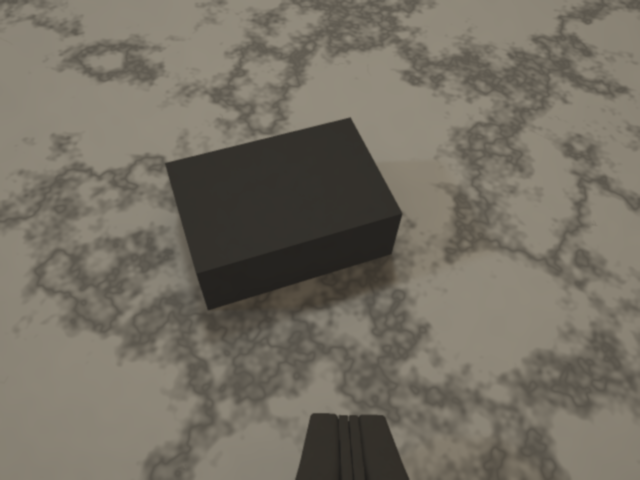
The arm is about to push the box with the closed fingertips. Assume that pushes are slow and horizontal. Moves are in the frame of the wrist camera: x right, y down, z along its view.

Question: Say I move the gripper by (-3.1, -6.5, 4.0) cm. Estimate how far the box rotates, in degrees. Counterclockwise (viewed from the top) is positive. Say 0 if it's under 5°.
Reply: -40

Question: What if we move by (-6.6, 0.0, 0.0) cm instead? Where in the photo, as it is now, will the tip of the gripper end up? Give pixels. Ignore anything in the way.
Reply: (68, 435)

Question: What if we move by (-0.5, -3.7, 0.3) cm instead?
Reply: (325, 280)
